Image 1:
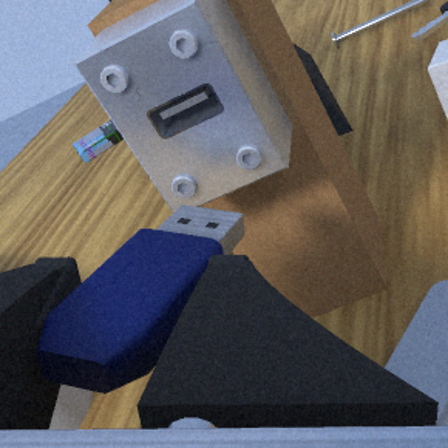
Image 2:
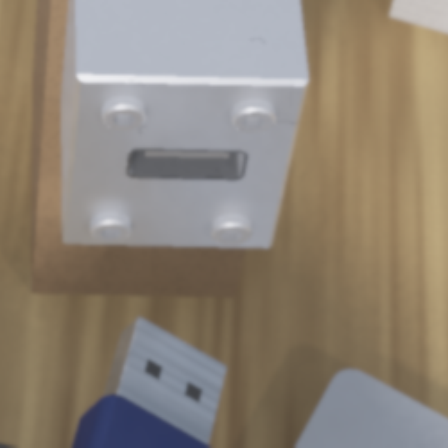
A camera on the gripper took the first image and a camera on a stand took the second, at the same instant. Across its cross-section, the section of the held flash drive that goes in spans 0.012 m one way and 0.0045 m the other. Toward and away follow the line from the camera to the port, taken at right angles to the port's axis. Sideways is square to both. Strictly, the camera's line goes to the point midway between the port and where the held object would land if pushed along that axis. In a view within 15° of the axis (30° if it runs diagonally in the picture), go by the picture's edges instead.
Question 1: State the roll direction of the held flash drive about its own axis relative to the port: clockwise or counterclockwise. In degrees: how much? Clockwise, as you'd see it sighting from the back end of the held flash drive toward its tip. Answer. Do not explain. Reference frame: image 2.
Clockwise, 25°
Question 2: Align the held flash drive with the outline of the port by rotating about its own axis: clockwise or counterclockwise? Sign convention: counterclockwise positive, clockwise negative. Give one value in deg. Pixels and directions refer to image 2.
25
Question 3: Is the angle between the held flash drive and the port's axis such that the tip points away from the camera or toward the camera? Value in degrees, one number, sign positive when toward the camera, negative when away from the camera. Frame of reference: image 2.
-10
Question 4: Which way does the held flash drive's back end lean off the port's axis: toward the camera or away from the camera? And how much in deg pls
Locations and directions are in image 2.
Toward, 10°
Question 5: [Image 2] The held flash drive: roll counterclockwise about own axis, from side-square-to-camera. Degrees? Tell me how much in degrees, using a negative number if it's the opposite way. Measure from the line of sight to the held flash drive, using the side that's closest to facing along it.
-21
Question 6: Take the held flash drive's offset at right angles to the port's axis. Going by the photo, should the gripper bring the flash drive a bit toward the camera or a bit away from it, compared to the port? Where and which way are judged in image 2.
A bit toward the camera, 15 mm.
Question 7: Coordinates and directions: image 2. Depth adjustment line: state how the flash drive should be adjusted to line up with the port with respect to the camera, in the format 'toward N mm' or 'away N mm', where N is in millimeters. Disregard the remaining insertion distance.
toward 15 mm
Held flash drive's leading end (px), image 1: (213, 219)
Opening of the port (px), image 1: (185, 111)
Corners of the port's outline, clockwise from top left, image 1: (148, 113), (208, 84), (222, 109), (163, 137)
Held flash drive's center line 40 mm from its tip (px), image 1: (86, 356)
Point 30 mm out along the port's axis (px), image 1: (153, 186)
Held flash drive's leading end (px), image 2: (174, 349)
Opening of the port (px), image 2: (186, 164)
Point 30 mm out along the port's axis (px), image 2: (201, 411)
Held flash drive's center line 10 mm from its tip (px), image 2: (155, 421)
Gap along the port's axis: 15 mm
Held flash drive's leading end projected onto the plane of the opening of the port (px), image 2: (168, 235)
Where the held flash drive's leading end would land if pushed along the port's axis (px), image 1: (223, 182)
